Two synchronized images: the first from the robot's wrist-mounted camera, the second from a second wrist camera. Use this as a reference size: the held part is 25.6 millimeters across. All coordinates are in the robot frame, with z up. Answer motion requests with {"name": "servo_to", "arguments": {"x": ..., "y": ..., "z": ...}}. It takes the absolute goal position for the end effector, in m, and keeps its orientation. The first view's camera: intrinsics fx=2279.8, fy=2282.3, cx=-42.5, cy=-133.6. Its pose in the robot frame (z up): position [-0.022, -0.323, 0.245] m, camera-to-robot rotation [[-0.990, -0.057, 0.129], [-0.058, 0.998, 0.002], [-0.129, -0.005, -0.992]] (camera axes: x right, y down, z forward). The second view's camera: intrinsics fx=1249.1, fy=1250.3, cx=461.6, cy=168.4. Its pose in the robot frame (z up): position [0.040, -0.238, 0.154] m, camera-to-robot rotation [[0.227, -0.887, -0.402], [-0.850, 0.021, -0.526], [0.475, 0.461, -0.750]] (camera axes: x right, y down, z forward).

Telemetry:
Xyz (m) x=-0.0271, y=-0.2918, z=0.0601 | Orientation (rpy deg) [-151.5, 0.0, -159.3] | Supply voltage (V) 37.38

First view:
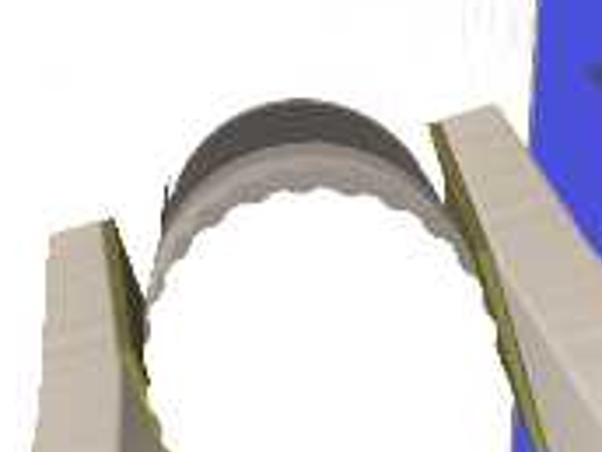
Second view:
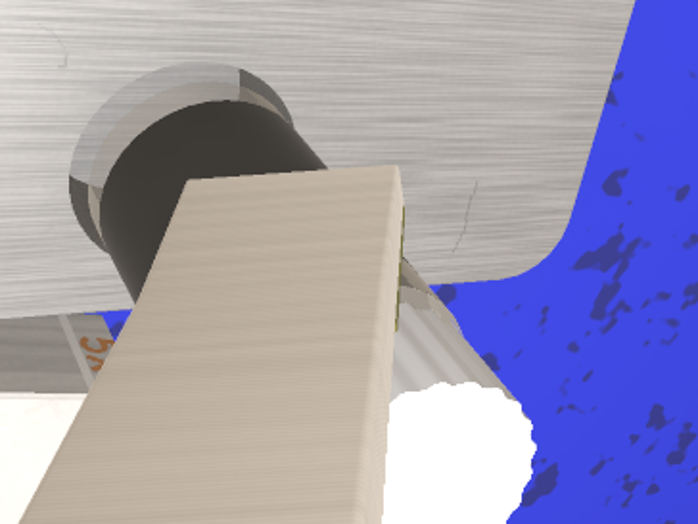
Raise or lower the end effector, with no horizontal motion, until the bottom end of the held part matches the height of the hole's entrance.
{"name": "servo_to", "arguments": {"x": -0.0271, "y": -0.2918, "z": 0.0579}}
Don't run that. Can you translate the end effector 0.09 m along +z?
{"name": "servo_to", "arguments": {"x": -0.0271, "y": -0.2918, "z": 0.1501}}
